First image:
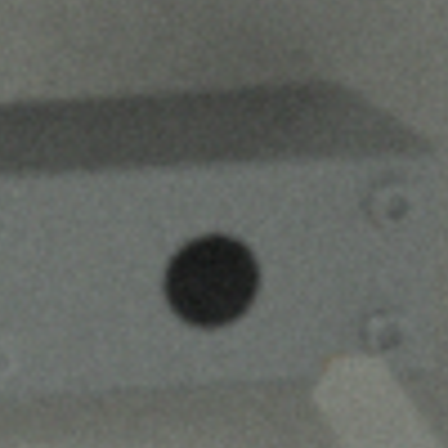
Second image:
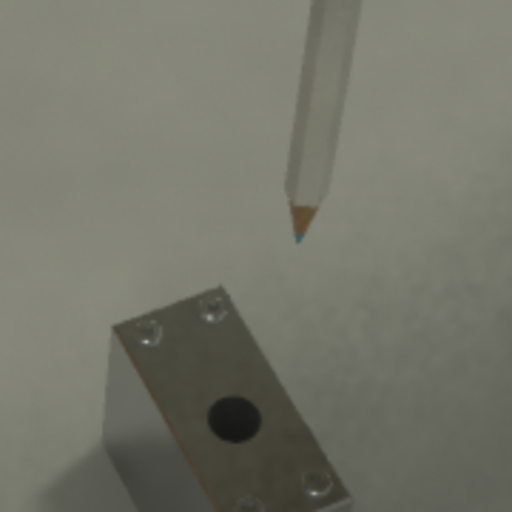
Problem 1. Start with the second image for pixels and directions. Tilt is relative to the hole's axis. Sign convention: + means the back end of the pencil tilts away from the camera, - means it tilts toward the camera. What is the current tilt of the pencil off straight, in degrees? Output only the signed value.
+3
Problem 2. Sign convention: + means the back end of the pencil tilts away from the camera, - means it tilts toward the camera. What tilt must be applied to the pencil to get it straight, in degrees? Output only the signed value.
-3
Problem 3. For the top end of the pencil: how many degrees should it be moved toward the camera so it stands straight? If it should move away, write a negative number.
+3°
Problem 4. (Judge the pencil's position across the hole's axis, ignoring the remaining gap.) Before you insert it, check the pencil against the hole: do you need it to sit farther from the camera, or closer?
Closer
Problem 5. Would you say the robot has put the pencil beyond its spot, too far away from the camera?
Yes
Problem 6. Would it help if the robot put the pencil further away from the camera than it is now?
No
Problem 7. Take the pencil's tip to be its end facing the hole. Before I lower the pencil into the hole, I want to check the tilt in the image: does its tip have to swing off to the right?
No
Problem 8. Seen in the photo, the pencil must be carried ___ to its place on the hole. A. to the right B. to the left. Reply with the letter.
B
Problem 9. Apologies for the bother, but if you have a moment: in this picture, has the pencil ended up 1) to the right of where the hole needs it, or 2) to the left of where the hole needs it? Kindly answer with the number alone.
1
